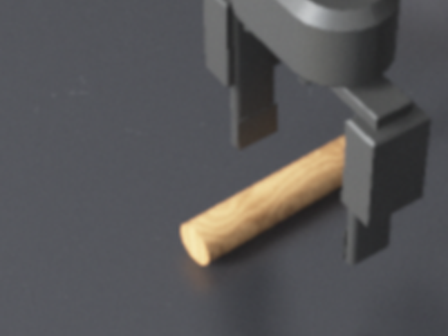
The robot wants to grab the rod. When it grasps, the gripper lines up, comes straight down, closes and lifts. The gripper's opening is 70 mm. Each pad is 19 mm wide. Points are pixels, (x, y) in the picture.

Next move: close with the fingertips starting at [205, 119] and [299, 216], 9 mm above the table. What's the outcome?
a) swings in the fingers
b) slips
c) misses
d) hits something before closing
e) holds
e
